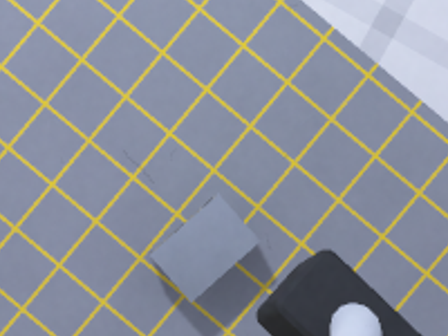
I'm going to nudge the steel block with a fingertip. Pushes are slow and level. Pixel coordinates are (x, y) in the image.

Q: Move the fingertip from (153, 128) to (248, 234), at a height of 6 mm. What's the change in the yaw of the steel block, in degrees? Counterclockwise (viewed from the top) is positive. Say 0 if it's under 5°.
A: -58
